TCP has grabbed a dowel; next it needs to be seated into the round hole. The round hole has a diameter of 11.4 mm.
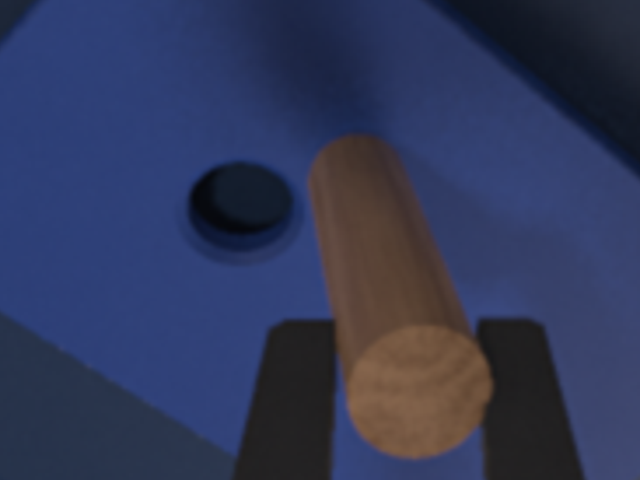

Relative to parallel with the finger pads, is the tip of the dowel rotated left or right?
left
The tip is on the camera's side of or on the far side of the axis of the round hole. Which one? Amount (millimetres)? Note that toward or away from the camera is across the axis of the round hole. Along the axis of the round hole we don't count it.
7 mm to the camera's side
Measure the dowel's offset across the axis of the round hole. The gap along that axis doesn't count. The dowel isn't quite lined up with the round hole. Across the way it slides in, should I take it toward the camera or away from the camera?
away
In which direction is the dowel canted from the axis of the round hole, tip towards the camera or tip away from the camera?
away
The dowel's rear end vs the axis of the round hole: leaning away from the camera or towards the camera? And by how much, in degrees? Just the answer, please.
12° towards
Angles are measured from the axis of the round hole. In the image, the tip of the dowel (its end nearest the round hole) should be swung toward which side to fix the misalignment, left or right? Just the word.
right
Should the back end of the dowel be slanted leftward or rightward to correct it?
It should be slanted leftward.
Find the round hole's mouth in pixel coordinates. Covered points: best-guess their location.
(240, 213)
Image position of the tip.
(357, 181)
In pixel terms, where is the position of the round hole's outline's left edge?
(185, 213)
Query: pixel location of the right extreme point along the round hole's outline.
(294, 213)
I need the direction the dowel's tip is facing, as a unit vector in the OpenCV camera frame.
[-0.14, -0.21, 0.97]
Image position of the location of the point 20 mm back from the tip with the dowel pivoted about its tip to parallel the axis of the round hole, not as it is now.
(364, 307)
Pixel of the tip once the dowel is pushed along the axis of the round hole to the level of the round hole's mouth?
(356, 160)
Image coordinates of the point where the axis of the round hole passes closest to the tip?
(238, 235)
